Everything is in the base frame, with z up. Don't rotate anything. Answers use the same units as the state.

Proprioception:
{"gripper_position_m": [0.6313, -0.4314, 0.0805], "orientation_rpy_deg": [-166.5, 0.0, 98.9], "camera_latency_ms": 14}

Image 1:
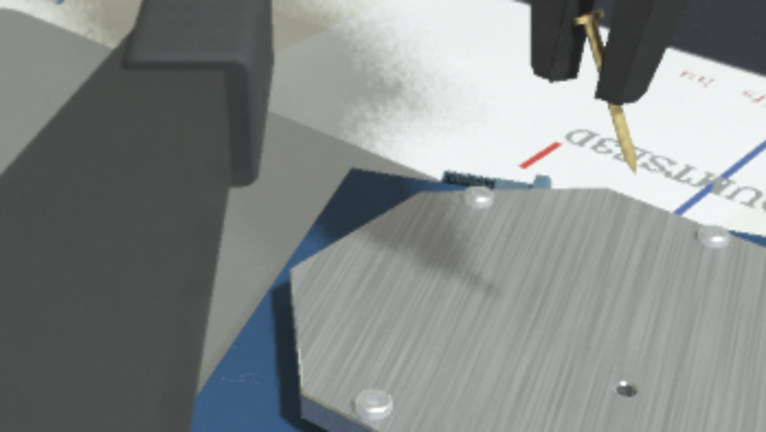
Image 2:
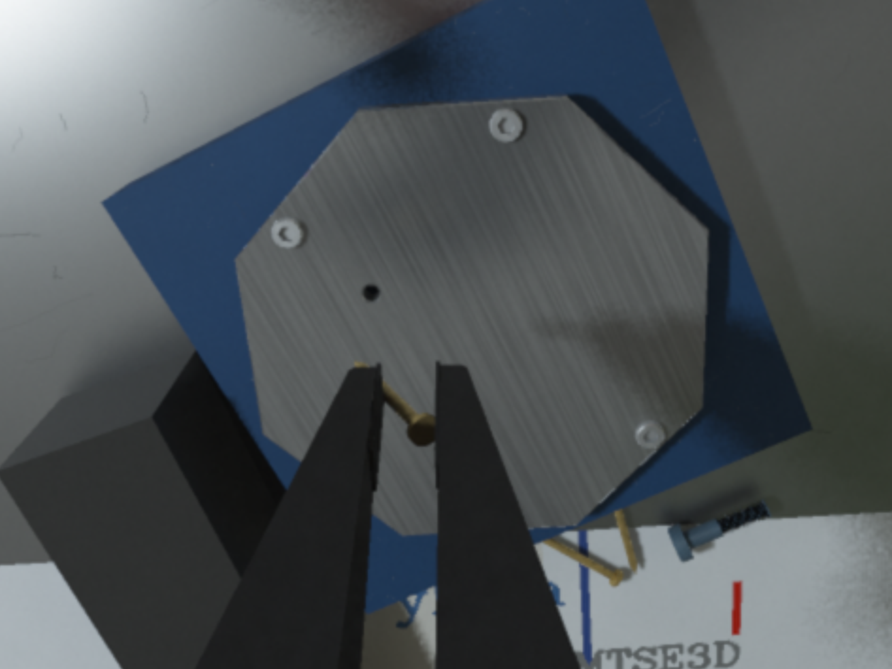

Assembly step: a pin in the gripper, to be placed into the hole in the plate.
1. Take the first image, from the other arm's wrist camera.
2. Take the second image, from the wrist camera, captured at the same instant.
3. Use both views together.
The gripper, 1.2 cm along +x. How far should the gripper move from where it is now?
[0.0120, 0.0000, 0.0000]

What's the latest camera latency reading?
14 ms
